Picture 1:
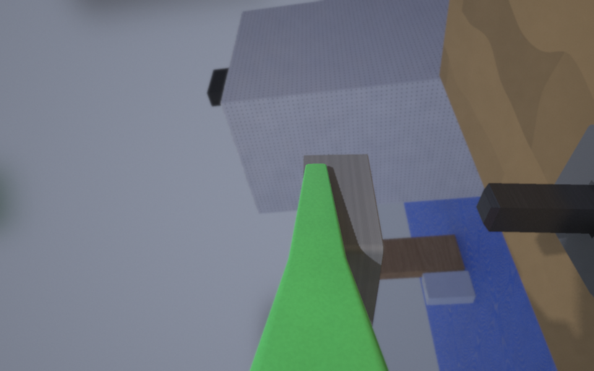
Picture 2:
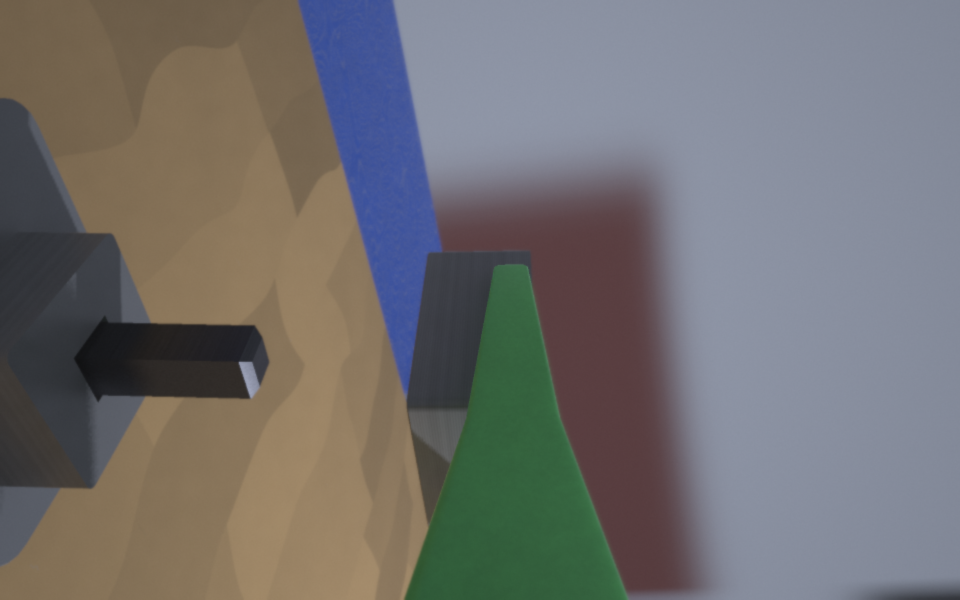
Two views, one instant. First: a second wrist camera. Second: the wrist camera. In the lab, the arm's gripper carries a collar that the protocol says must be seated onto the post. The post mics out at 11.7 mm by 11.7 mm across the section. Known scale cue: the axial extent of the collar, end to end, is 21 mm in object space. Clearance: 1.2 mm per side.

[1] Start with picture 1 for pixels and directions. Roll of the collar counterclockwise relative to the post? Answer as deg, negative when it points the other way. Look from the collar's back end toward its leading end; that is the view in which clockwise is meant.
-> 2
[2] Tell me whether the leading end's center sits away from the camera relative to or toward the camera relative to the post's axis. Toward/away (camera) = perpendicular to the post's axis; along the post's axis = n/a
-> Toward
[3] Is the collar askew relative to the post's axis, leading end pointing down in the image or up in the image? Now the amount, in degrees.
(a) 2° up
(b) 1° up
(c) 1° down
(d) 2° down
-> a
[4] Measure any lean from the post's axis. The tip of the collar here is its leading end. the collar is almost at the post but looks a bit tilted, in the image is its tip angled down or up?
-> its tip is angled up.
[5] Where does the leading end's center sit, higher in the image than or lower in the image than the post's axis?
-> Lower
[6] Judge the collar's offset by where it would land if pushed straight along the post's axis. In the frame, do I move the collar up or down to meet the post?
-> up
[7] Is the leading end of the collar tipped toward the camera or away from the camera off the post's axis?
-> Toward
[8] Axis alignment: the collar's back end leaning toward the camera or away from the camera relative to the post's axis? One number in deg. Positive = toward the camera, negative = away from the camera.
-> -2
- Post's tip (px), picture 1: [483, 207]
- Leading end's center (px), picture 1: [369, 241]
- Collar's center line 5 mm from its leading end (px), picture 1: [354, 241]
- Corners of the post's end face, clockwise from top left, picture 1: [483, 190], [490, 207], [483, 223], [476, 206]
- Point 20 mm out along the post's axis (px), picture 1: [424, 206]
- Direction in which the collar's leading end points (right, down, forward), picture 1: [1.00, -0.01, -0.05]
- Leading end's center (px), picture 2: [428, 391]
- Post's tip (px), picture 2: [261, 362]
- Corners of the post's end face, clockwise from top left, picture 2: [262, 337], [269, 362], [259, 387], [252, 362]
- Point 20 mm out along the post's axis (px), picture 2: [349, 364]
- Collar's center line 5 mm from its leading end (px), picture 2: [453, 391]
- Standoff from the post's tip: 39.2 mm
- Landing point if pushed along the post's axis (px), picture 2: [239, 387]
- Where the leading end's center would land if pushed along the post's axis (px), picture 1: [490, 243]
